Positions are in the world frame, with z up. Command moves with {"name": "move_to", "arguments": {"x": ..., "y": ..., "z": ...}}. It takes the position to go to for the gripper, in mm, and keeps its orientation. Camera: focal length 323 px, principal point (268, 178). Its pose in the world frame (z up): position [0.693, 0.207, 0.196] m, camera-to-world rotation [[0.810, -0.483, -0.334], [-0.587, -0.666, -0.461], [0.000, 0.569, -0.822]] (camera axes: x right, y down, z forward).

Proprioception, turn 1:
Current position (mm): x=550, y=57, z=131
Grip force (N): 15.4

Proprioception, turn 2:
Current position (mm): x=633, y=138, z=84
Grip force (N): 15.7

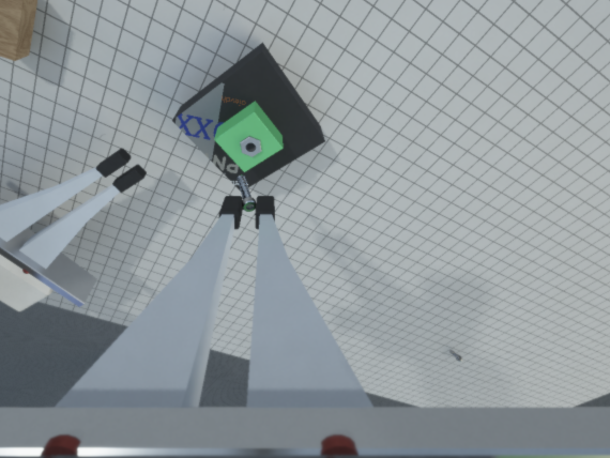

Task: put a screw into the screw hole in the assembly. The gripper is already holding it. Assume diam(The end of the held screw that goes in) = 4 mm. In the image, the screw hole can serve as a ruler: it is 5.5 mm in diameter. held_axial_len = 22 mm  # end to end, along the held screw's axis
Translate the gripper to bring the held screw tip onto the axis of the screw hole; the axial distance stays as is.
{"name": "move_to", "arguments": {"x": 639, "y": 140, "z": 84}}

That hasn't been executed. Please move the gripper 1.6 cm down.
{"name": "move_to", "arguments": {"x": 633, "y": 138, "z": 68}}

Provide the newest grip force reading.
15.7 N

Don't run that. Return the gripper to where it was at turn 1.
{"name": "move_to", "arguments": {"x": 550, "y": 57, "z": 131}}
